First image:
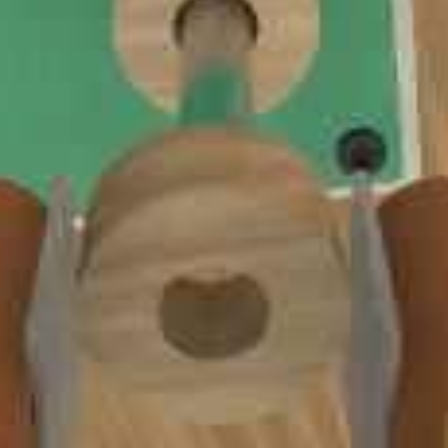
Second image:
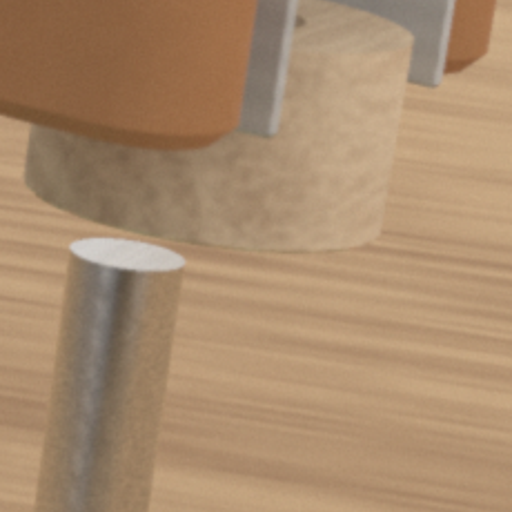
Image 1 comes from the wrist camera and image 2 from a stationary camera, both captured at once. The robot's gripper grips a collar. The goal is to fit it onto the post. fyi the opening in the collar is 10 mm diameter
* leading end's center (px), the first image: (210, 237)
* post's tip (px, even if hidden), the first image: (216, 165)
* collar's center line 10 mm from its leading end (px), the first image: (212, 293)
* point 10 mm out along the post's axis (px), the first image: (216, 216)
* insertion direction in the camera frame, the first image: [0.00, -0.54, 0.84]
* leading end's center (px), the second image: (201, 206)
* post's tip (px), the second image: (127, 254)
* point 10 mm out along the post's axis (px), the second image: (147, 112)
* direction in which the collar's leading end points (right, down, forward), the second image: [-0.13, 0.95, 0.29]
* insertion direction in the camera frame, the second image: [-0.12, 0.94, 0.31]
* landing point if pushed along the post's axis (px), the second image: (191, 273)
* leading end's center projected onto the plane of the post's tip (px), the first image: (210, 213)
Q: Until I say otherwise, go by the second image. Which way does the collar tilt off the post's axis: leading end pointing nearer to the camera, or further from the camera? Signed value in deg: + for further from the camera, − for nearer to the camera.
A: -1.2
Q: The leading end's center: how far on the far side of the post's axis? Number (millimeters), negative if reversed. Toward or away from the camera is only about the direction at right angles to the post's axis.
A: -2.9
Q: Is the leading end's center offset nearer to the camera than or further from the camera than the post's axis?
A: nearer
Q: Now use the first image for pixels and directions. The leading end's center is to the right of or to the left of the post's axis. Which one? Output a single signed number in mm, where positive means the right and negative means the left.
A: -0.6
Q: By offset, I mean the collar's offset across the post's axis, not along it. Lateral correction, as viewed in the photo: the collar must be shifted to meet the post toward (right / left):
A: Right
